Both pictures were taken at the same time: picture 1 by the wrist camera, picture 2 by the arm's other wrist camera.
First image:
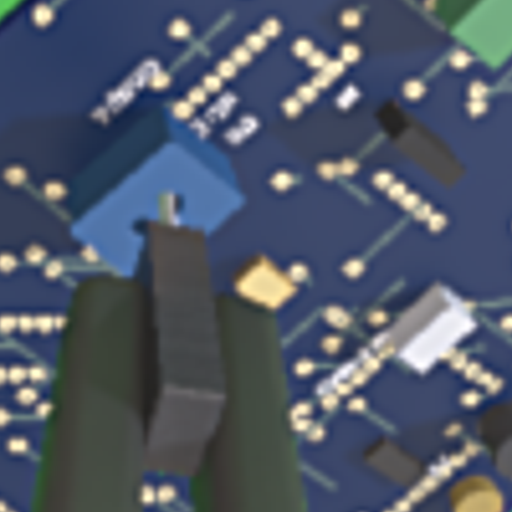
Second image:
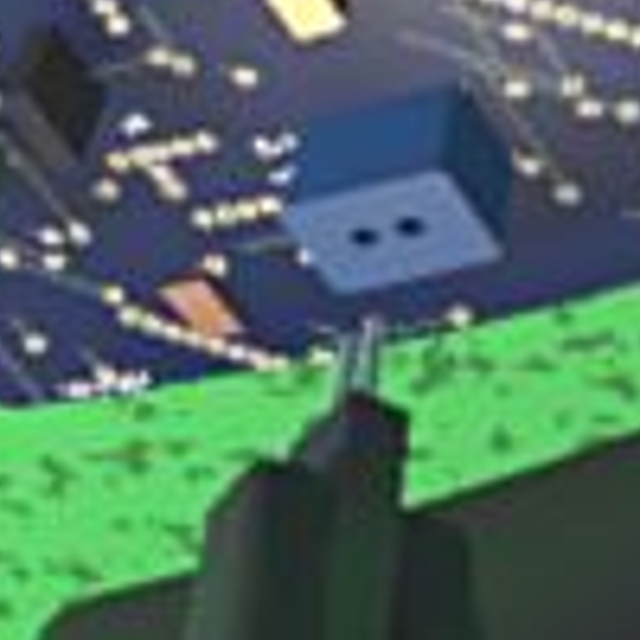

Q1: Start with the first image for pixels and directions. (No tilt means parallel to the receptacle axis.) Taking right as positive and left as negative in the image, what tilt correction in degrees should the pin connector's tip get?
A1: -4°
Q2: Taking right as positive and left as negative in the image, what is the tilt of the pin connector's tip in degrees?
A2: 4°
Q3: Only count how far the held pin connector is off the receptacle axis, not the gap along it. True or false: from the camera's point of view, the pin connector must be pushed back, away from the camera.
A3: True
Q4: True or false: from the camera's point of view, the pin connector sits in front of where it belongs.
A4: True
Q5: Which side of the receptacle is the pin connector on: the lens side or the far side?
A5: the lens side
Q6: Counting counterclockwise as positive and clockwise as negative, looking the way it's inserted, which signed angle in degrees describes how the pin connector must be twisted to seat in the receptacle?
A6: -32°
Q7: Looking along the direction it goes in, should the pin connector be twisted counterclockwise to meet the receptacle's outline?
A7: No.
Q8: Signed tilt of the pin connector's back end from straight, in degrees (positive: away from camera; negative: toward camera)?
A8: +3°
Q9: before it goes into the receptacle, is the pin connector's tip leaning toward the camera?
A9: yes
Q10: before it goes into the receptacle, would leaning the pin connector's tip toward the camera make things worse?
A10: yes
